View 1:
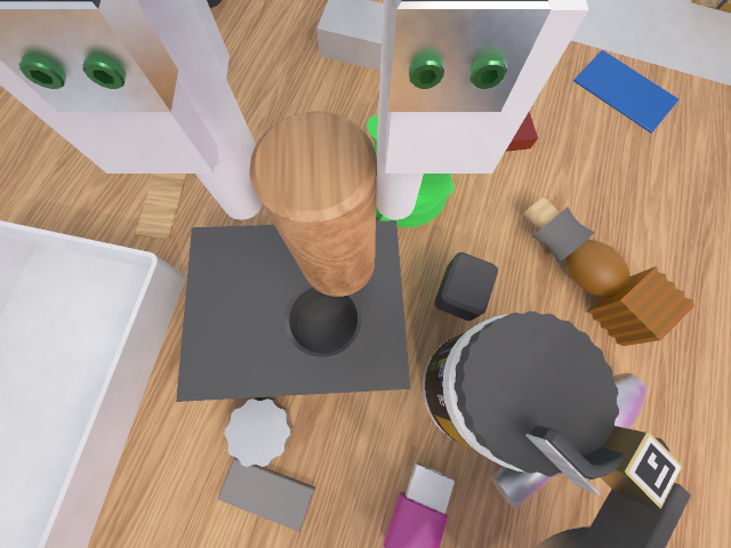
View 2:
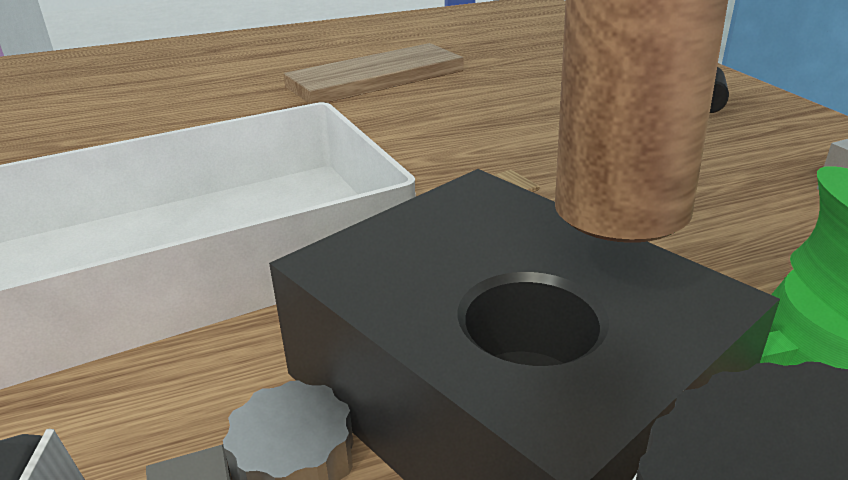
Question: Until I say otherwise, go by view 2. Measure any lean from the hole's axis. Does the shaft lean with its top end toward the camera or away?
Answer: away
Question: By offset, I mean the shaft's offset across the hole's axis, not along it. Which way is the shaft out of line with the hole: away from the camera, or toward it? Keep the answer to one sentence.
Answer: It is out of line away from the camera.
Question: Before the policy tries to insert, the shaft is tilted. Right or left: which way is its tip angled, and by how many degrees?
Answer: Right, 2 degrees
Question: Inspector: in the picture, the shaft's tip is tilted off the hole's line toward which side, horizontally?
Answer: Right
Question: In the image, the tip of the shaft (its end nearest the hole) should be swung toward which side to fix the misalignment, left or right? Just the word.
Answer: left
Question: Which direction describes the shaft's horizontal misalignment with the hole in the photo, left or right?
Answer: Right
